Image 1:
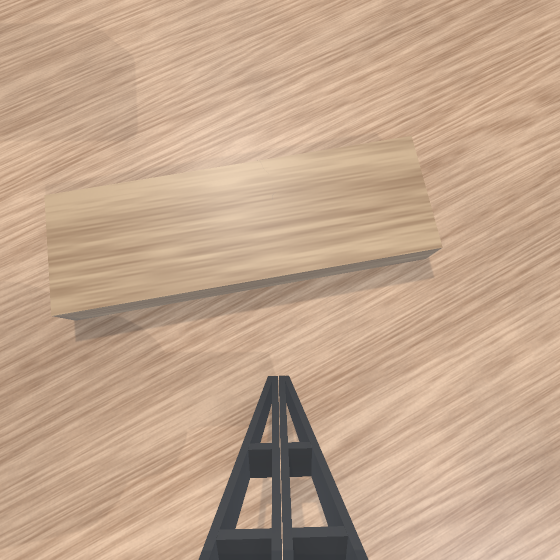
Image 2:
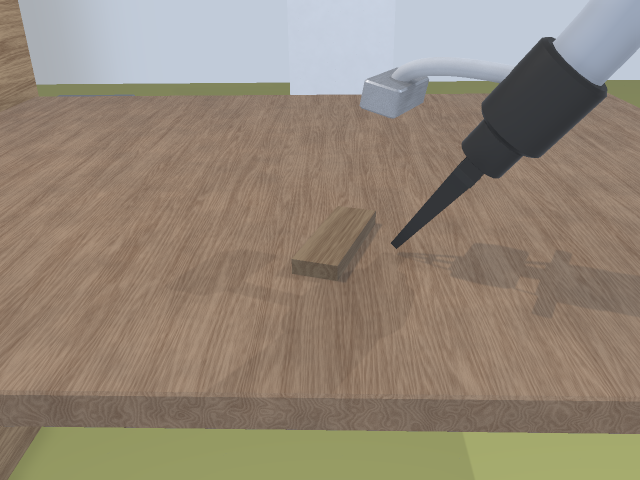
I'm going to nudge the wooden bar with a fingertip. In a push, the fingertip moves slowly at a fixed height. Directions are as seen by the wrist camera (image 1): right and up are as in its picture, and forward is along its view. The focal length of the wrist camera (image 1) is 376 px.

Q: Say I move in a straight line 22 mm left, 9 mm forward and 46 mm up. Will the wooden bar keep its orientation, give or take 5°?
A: No.
